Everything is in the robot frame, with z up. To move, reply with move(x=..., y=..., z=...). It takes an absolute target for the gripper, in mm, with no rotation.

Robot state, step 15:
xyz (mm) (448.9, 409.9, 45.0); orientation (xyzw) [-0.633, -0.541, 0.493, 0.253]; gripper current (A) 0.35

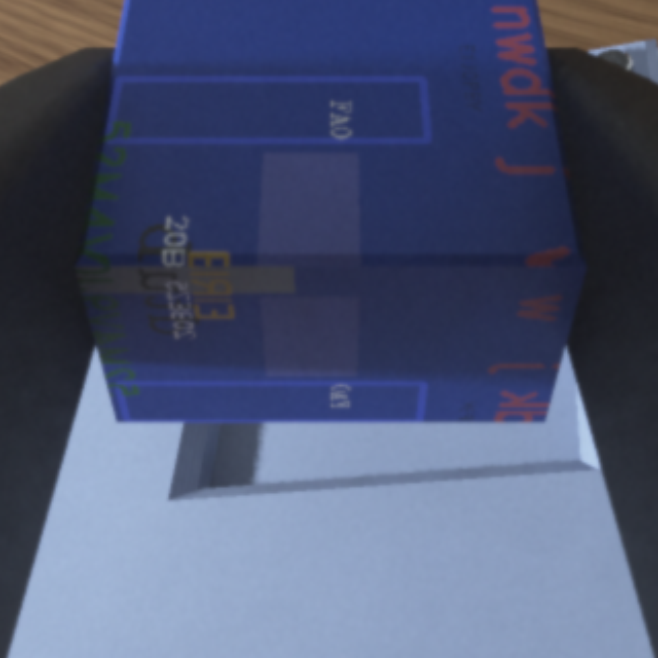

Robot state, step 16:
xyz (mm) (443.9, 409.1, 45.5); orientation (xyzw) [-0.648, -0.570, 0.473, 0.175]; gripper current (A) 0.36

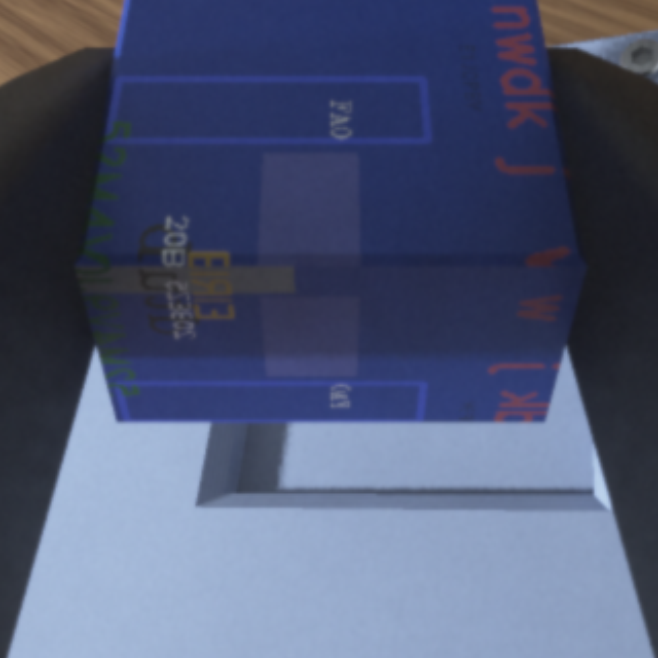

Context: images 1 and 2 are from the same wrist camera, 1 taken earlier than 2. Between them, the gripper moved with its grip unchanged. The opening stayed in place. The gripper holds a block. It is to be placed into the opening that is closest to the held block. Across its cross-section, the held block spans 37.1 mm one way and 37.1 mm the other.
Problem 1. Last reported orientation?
[-0.648, -0.570, 0.473, 0.175]
